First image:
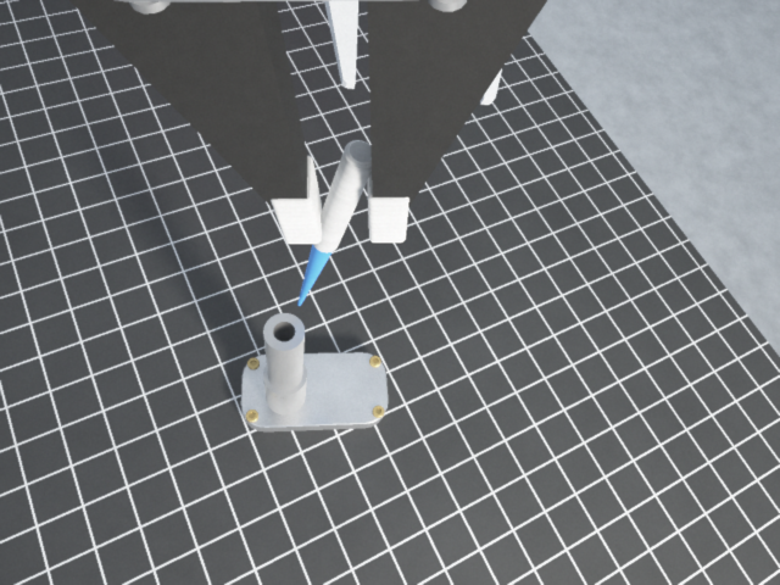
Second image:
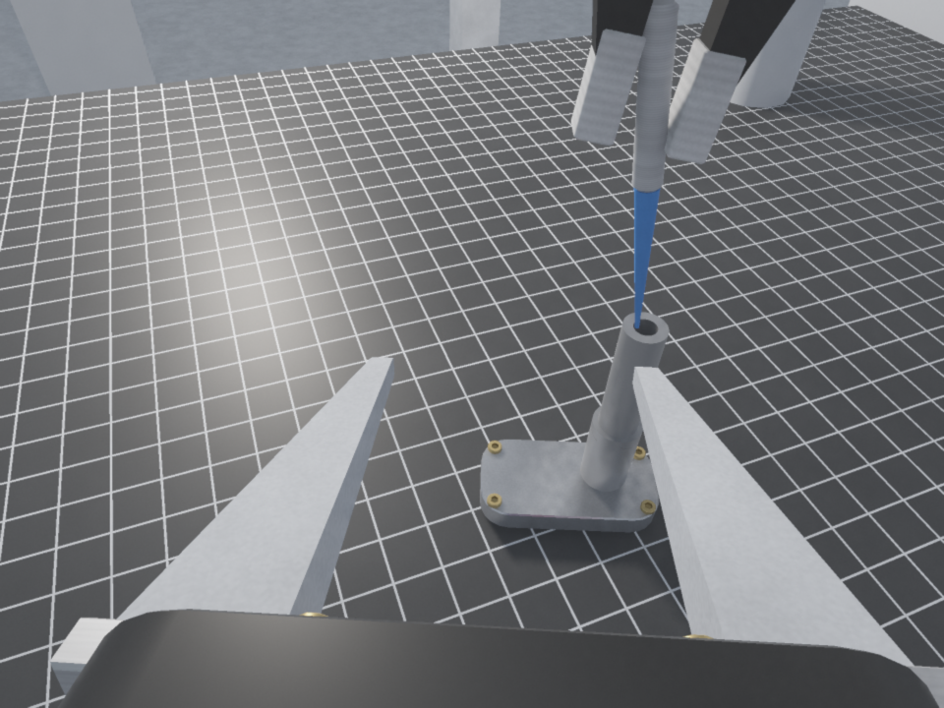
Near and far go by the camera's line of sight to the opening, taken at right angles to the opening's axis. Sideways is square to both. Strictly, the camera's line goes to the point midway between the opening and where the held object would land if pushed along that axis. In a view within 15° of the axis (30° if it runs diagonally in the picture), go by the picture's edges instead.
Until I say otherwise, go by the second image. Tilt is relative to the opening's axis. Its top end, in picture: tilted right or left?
left

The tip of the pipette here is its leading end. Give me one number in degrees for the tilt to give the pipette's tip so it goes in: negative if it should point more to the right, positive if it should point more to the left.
+9°

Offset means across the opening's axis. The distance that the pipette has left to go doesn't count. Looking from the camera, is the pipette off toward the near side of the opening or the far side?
Near side

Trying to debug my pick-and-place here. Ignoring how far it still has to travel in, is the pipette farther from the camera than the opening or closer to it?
Closer

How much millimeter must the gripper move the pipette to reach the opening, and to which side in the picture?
2.6 mm to the right

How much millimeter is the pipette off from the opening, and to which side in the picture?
2.6 mm to the left
